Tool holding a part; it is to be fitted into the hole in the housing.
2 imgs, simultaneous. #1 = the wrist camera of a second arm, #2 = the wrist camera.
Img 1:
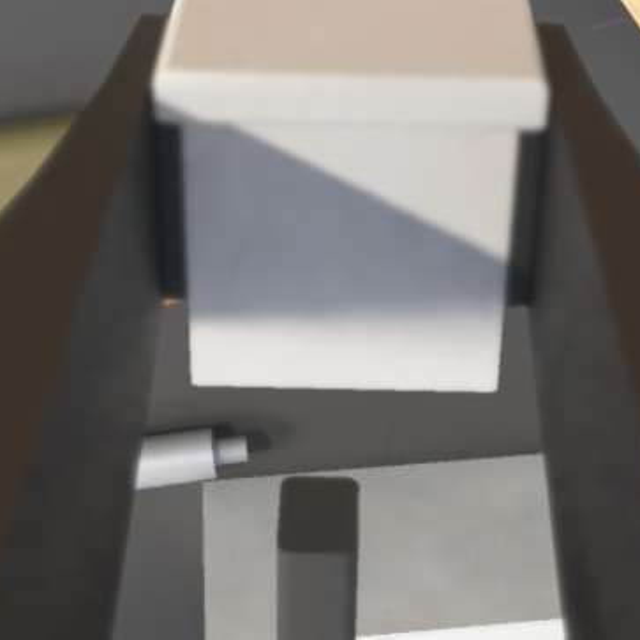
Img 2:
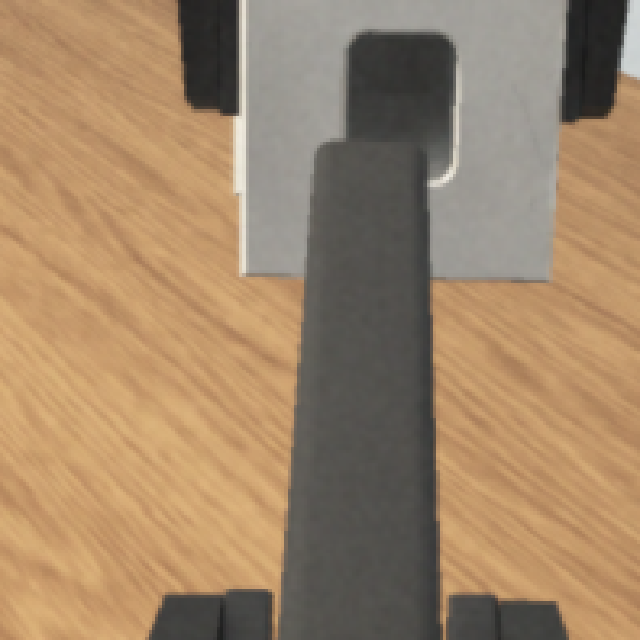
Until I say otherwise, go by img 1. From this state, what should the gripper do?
Move the part 0.002 m right. Then push it straight in.
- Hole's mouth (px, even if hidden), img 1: (346, 294)
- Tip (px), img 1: (318, 513)
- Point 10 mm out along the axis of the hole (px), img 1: (344, 395)
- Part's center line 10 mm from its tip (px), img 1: (317, 598)
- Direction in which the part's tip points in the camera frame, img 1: [0.02, -0.87, -0.50]
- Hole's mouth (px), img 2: (400, 109)
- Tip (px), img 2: (369, 217)
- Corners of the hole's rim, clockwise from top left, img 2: (347, 33), (457, 35), (452, 182), (344, 180)
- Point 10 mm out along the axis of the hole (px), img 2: (400, 154)
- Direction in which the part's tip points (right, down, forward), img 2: [0.02, -0.52, 0.85]
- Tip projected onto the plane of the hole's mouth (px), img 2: (371, 108)
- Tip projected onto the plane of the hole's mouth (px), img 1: (321, 294)
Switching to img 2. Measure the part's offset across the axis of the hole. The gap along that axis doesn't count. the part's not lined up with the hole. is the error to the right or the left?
to the left
